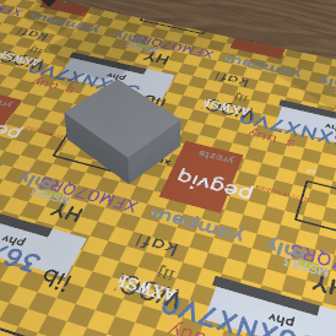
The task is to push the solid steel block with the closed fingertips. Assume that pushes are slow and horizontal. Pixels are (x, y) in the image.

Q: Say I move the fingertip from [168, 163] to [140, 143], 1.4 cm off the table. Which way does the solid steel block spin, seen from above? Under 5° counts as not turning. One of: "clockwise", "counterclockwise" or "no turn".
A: no turn
